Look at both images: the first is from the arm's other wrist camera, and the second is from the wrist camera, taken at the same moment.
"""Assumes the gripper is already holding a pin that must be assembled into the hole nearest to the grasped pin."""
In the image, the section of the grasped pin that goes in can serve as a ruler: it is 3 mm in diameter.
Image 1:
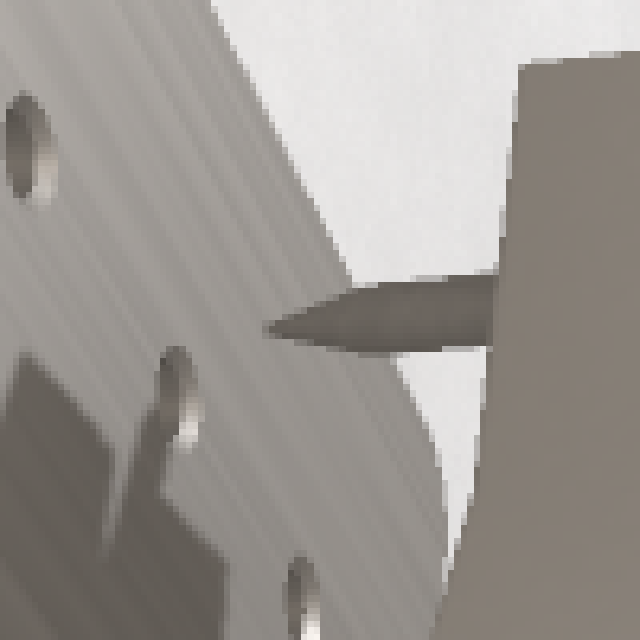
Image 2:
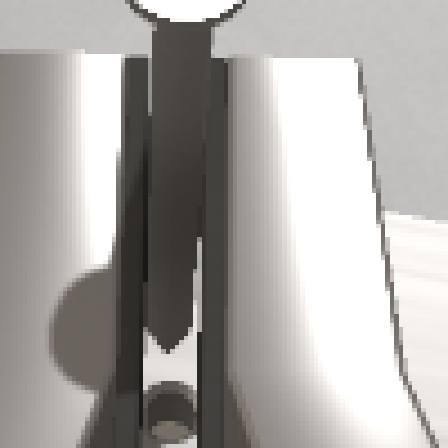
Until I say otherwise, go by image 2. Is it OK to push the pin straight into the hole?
Not yet. Move the pin 3 mm towards the camera. Then guide it straight in.
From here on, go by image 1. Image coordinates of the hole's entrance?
(179, 399)
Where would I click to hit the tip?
(267, 329)
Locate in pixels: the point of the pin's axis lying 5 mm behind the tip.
(382, 319)
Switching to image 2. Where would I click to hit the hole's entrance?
(170, 412)
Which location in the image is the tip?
(167, 351)
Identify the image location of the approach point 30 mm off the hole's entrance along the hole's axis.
(178, 197)
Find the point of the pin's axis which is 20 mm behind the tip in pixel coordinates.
(174, 206)
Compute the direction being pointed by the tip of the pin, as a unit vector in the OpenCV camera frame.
[-0.02, 0.50, 0.86]
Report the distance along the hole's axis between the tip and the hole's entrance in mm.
4 mm
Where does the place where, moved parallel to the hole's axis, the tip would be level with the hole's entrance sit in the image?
(166, 374)
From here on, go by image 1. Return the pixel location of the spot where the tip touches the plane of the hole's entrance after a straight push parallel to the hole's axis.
(183, 337)
